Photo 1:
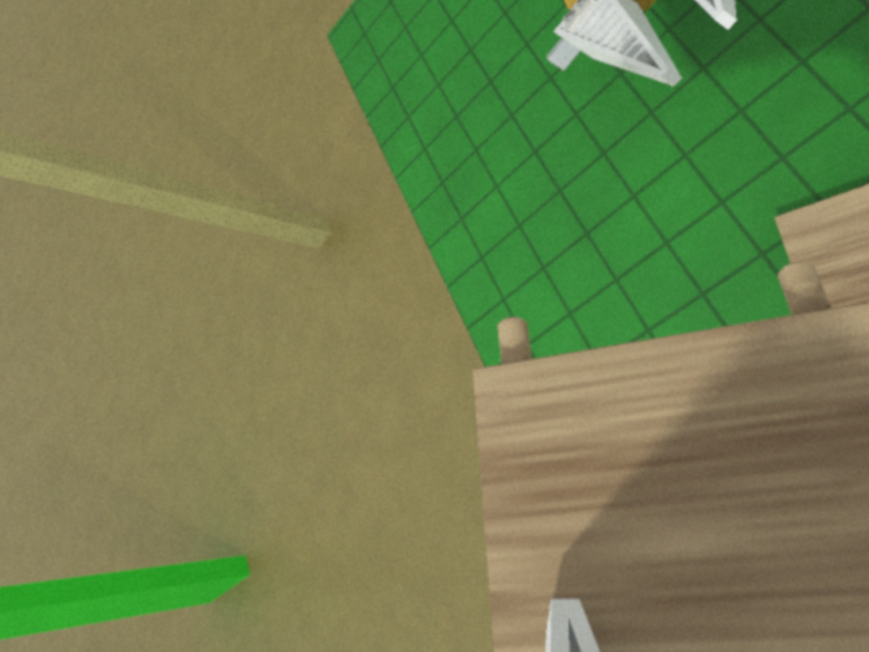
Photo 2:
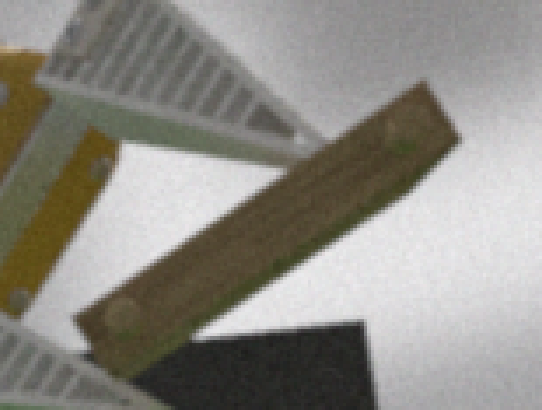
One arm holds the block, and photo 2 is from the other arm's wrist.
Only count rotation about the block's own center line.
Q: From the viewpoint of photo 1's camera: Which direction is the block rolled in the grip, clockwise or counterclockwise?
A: counterclockwise
